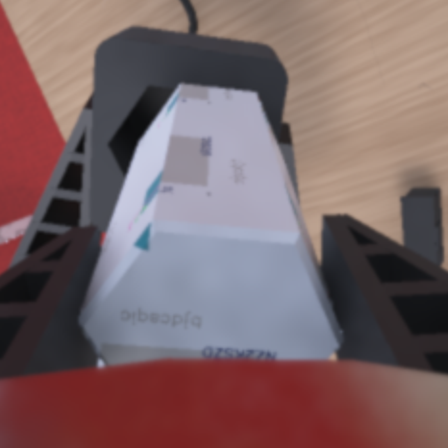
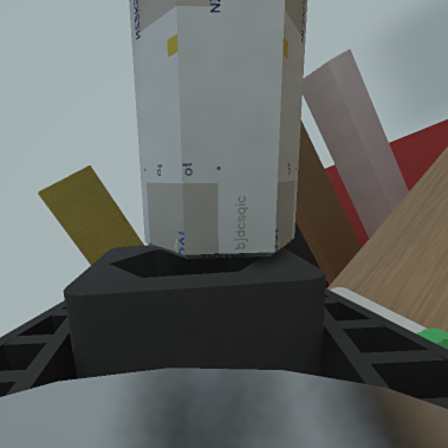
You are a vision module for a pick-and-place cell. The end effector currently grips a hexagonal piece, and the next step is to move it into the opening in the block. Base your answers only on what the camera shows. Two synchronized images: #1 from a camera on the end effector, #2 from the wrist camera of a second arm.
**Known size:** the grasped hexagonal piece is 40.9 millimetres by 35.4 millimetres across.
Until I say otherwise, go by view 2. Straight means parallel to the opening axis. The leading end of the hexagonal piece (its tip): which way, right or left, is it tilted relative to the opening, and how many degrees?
Left, 2°
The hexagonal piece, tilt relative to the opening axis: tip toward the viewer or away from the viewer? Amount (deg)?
away, 2°
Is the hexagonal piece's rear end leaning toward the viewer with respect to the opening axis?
yes
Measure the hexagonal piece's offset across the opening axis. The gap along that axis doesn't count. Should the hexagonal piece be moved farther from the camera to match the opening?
No
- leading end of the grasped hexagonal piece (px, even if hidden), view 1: (211, 149)
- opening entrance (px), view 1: (180, 153)
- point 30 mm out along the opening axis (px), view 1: (171, 187)
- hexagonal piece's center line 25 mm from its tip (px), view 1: (212, 181)
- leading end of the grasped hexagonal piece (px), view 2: (221, 244)
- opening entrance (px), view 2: (189, 258)
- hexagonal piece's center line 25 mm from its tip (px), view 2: (220, 146)
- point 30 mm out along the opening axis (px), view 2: (181, 137)
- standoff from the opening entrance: 3 mm
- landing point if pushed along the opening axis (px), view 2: (221, 254)
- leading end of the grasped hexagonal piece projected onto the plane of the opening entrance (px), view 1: (212, 146)
